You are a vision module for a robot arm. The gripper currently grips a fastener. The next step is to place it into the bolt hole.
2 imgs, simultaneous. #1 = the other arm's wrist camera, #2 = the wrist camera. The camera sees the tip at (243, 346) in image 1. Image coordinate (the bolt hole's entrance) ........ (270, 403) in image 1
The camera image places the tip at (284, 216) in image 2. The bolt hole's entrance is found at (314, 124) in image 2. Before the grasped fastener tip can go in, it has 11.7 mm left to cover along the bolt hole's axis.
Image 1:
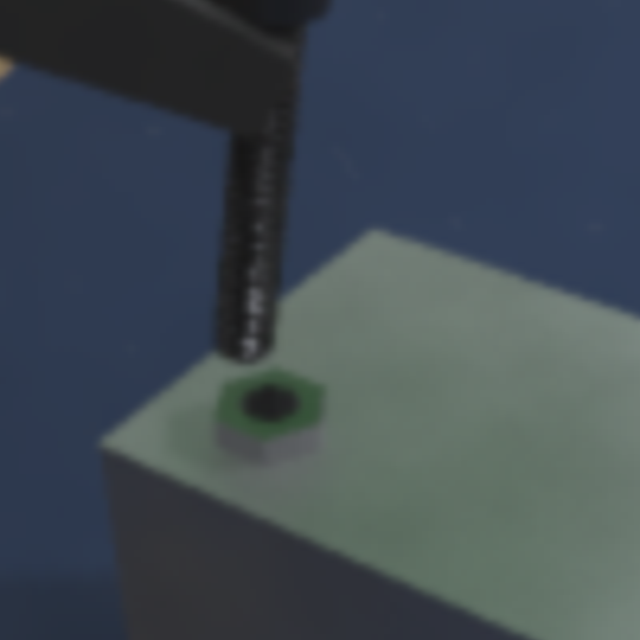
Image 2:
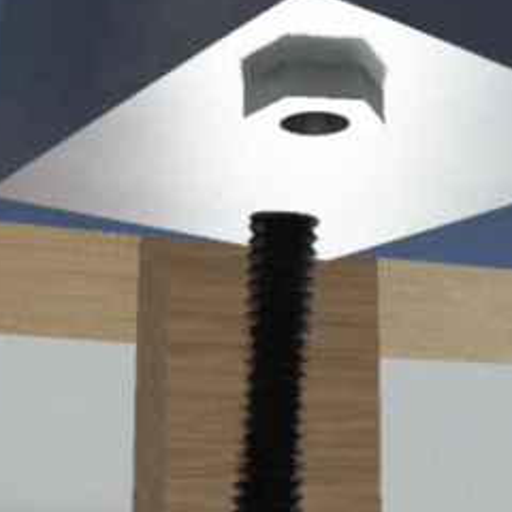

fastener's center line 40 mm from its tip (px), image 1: (268, 65)
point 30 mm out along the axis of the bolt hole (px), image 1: (261, 207)
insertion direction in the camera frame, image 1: [0.02, 0.78, 0.62]
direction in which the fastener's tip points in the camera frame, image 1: [-0.10, 0.75, 0.66]
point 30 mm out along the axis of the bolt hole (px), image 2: (317, 391)
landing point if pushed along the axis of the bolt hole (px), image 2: (283, 113)
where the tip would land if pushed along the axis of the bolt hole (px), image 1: (247, 419)

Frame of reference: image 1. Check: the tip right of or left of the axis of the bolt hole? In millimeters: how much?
left, 3.2 mm

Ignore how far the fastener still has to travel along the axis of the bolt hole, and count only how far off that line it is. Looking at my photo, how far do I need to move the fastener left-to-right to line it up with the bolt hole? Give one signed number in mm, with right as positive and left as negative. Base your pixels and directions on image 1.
+3.2 mm

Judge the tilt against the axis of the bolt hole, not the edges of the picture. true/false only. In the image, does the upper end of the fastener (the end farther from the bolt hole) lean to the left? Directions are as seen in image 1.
false

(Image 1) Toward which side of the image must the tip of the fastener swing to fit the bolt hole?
Right

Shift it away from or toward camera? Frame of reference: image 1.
Away

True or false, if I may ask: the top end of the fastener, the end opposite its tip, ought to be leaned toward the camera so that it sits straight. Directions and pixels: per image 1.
False

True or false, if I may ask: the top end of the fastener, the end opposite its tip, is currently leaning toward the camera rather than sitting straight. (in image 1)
True

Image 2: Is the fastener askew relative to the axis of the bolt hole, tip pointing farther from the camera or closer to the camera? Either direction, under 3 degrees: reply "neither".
closer
